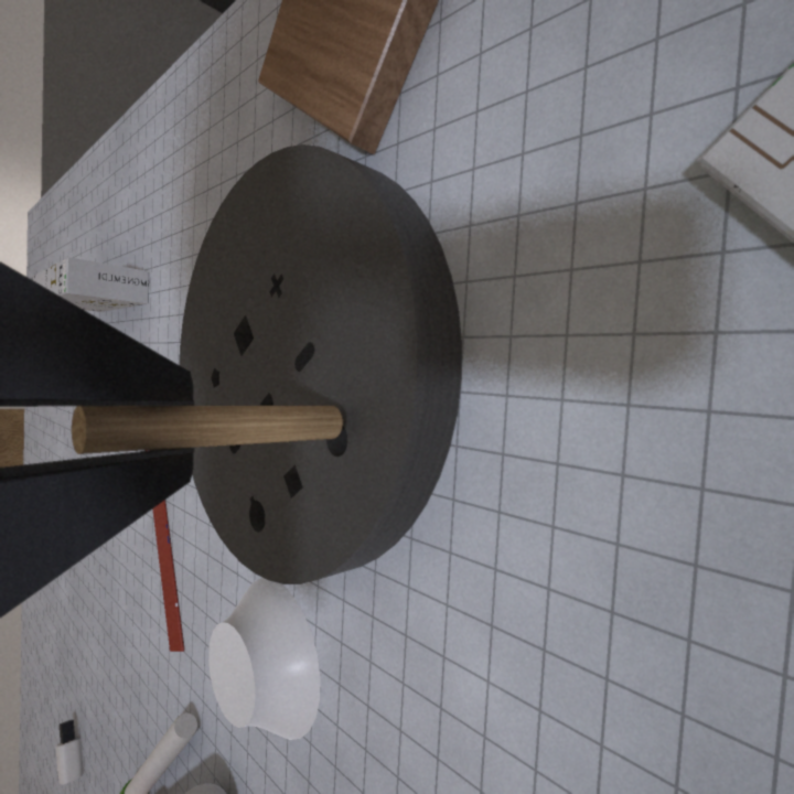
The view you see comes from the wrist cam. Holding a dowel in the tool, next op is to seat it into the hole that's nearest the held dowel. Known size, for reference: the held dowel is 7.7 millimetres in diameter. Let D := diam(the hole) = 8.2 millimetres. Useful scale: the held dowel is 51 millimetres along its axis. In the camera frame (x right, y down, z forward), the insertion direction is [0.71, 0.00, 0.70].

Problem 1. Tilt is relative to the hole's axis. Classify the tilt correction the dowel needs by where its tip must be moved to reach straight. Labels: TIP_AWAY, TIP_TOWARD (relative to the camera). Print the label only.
TIP_TOWARD

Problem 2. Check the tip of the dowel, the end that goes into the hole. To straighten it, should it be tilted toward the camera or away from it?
Toward the camera

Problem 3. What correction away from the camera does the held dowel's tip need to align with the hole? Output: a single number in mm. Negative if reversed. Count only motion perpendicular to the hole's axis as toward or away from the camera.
2

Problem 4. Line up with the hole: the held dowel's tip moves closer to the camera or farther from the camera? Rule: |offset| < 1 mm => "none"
farther

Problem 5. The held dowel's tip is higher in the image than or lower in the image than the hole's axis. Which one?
higher
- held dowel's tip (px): [331, 422]
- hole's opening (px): [336, 439]
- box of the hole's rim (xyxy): [326, 422, 347, 456]
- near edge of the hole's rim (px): [347, 439]
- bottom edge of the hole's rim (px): [337, 456]
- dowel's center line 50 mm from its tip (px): [88, 429]
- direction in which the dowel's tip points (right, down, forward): [0.68, 0.01, 0.73]
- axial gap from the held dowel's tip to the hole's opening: 3 mm
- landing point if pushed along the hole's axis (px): [341, 421]
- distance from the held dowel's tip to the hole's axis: 5 mm
